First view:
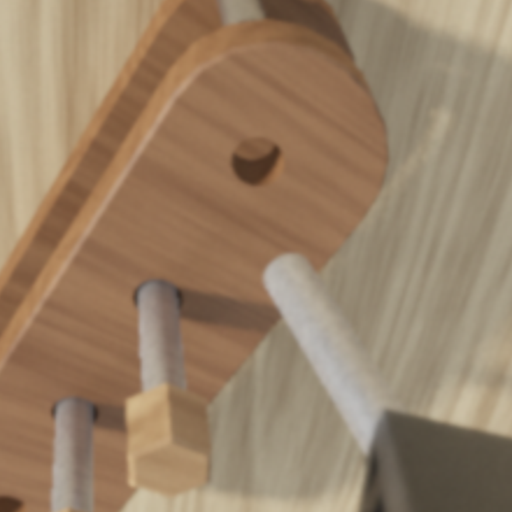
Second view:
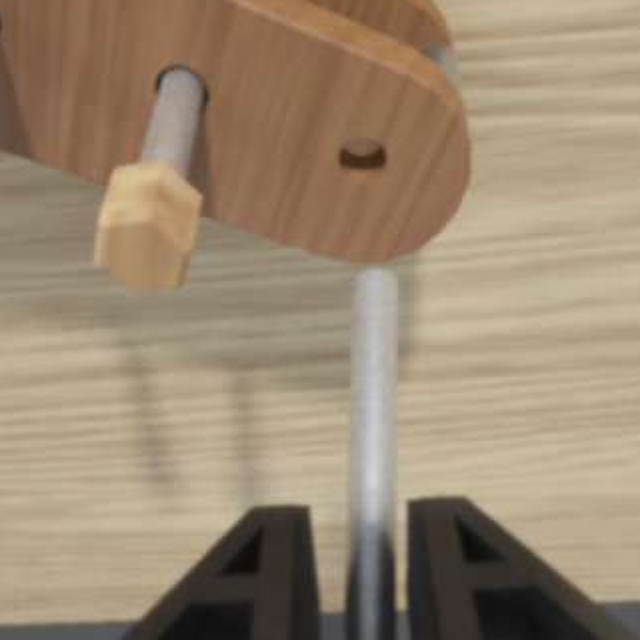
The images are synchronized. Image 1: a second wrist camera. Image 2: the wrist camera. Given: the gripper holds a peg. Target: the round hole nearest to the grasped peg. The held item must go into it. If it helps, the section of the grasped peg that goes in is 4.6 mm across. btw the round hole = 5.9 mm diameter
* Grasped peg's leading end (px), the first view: [287, 273]
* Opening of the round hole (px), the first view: [258, 162]
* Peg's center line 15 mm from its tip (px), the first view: [354, 382]
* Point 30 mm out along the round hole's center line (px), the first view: [297, 327]
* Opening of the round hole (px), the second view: [362, 160]
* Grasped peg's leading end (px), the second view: [375, 283]
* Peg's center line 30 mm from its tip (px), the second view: [371, 563]
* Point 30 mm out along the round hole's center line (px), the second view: [366, 330]
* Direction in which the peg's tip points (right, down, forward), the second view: [0.02, -0.95, 0.33]
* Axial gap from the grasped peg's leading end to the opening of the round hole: 23.2 mm
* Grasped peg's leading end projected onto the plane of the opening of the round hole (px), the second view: [370, 158]
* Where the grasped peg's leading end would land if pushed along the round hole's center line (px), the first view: [257, 153]
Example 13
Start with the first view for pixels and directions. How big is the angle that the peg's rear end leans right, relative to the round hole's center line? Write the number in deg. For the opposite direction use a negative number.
13
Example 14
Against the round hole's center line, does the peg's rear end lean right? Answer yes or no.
Yes
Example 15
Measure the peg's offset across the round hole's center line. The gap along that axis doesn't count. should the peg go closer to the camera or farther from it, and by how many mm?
farther from the camera, 1.0 mm
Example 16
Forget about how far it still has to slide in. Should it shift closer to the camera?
No
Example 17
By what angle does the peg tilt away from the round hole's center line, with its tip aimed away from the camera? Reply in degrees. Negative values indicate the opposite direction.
-8
